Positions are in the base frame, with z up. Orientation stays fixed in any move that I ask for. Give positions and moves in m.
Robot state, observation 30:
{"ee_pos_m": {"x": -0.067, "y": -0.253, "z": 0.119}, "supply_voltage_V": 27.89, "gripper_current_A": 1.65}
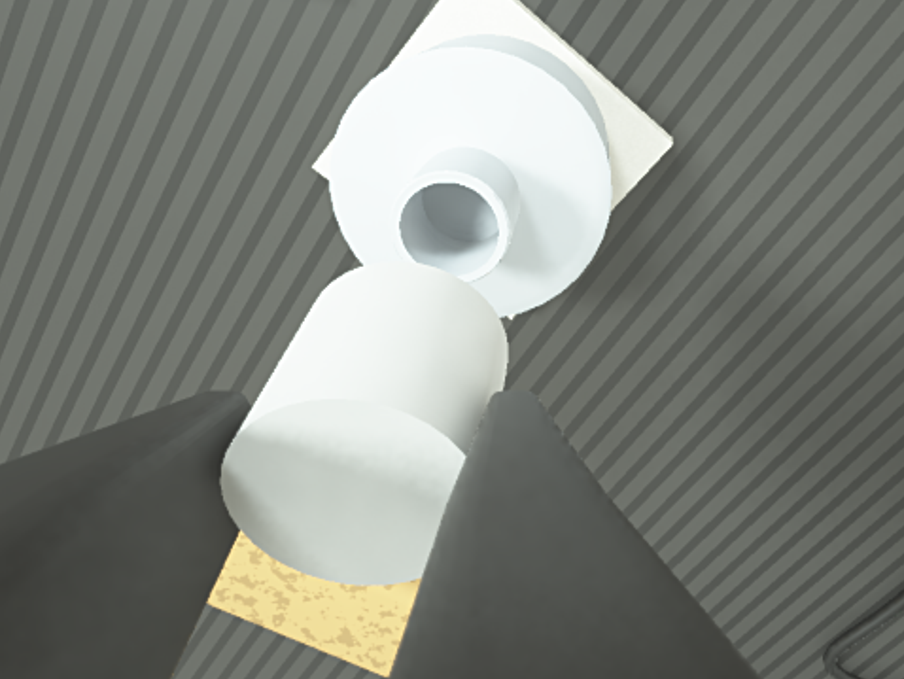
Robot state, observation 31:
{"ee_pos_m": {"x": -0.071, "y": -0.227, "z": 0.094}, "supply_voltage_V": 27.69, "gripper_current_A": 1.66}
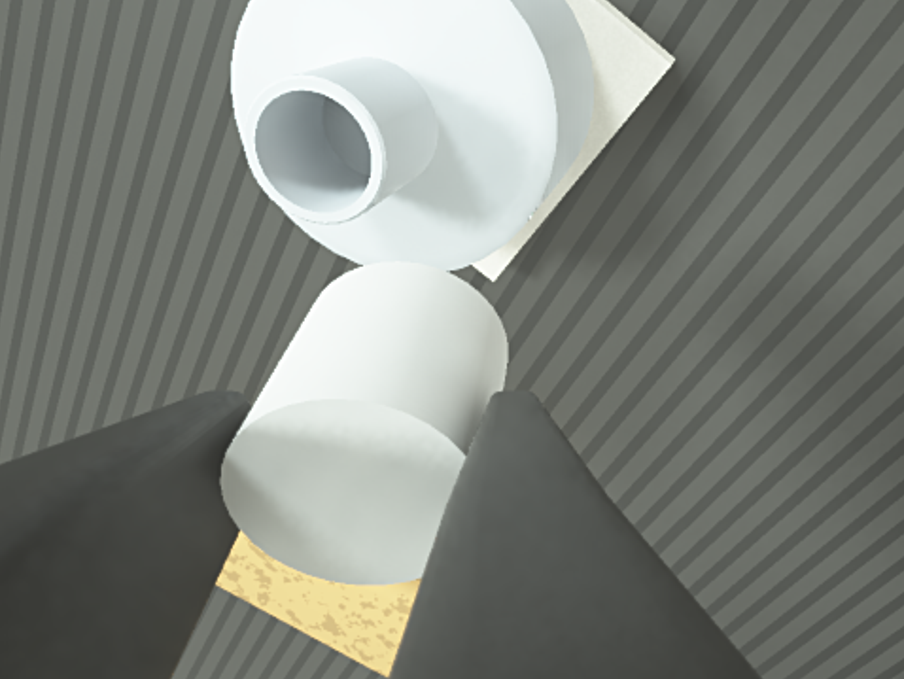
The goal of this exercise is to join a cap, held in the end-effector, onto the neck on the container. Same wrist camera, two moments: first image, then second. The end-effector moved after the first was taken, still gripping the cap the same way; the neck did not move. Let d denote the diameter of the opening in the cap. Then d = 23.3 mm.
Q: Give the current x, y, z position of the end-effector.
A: {"x": -0.071, "y": -0.227, "z": 0.094}
